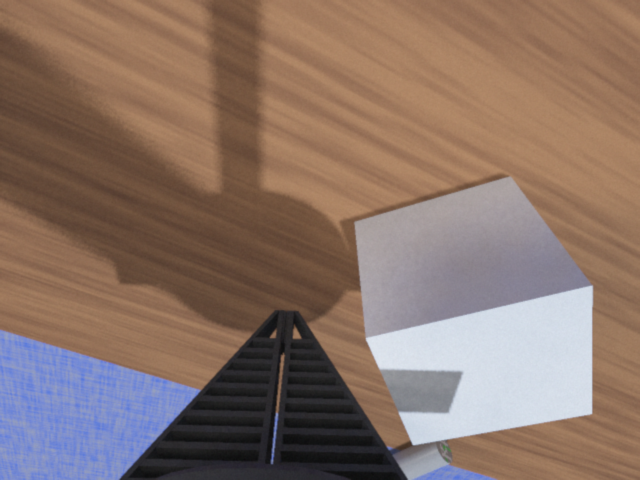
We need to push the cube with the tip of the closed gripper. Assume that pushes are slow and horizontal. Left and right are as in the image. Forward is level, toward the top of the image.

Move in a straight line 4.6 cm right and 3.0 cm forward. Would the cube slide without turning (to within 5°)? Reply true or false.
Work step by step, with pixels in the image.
The push goes from [286, 317] to [424, 251].
In the image, it goes mostly right.
The center of mass is at [462, 309].
The push's line passes above the center of mass.
Pushing right, above the center of mass, turns it clockwise.
Answer: false

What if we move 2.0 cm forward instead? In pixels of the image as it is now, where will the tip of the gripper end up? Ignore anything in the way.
[284, 275]

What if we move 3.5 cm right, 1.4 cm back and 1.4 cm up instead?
[385, 374]

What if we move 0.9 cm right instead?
[310, 317]
